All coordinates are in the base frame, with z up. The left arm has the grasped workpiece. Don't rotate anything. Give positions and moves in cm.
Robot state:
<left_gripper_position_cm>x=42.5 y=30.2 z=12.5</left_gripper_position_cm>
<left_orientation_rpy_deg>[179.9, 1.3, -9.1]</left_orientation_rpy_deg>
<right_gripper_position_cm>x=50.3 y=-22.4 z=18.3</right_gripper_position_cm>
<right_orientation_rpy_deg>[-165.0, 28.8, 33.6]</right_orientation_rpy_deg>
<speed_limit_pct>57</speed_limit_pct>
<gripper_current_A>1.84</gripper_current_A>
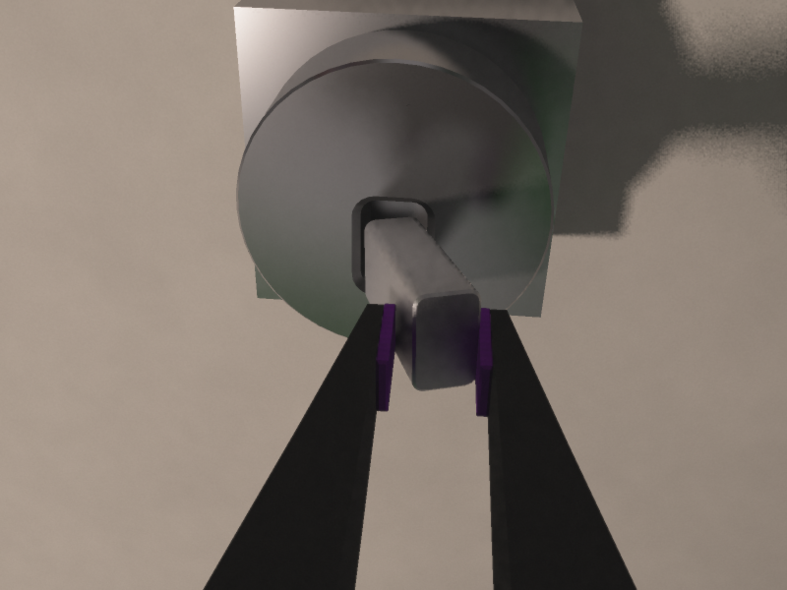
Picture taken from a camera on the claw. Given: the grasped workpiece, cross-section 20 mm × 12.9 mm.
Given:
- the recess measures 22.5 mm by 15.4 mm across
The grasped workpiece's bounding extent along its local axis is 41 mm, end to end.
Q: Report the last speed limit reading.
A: 57%
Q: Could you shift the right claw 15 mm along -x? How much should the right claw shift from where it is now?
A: x=-1.5 y=0.0 z=0.0
